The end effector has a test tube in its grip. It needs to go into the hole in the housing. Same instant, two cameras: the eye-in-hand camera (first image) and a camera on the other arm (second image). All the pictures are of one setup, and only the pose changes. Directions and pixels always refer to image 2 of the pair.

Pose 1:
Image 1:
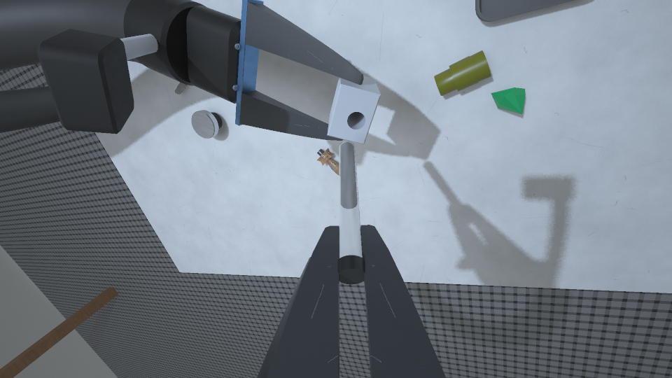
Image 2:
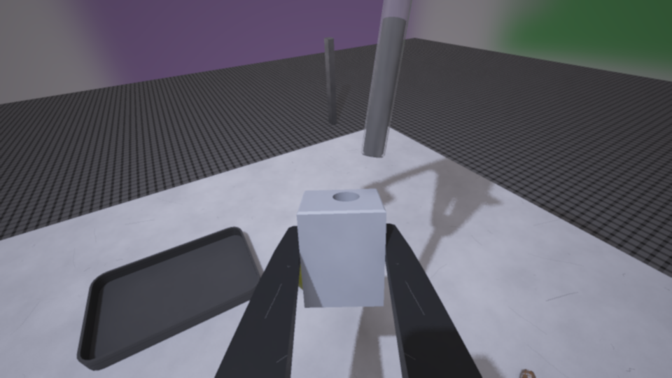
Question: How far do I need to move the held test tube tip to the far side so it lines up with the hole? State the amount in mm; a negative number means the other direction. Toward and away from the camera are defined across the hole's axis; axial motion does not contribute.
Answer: 3.1
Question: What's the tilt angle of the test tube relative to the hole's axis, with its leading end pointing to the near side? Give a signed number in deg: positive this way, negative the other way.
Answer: 3.7
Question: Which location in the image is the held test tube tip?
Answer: (372,155)
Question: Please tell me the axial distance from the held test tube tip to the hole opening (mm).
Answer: 22.0 mm

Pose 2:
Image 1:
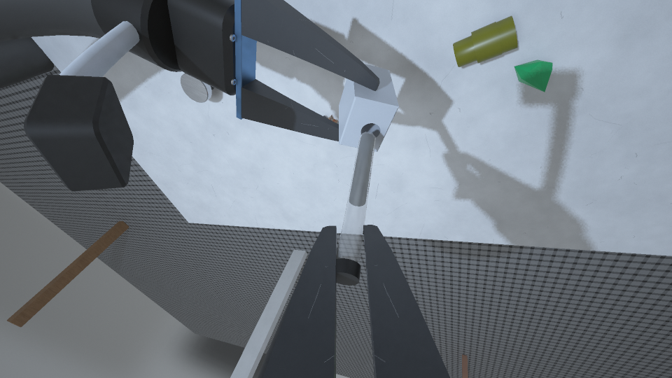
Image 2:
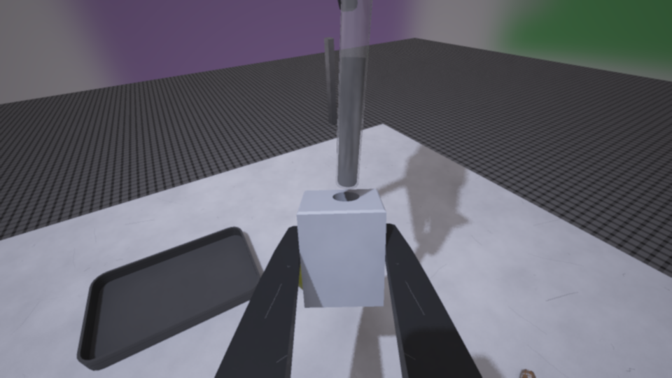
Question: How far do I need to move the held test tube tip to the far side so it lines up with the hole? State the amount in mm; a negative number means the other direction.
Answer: 2.5
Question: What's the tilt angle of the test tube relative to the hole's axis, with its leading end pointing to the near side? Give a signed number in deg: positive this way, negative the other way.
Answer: -9.3
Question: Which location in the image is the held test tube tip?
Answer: (347,184)
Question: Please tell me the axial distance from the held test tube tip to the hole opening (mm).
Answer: 7.4 mm
